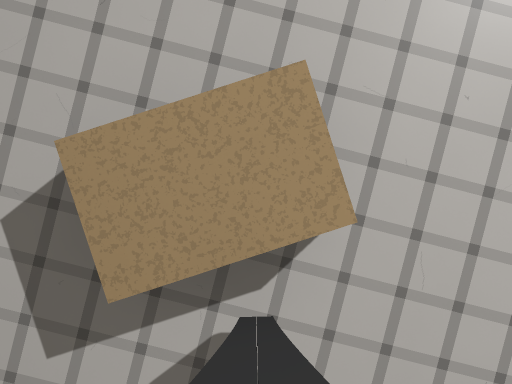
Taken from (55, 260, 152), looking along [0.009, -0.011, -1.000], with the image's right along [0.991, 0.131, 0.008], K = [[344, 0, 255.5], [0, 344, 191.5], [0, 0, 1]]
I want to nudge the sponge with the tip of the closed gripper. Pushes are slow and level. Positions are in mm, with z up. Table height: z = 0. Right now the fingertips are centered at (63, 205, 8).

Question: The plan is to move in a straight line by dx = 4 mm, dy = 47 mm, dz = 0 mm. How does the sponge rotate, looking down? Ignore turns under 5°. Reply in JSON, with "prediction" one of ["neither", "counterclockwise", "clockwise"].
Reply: {"prediction": "counterclockwise"}
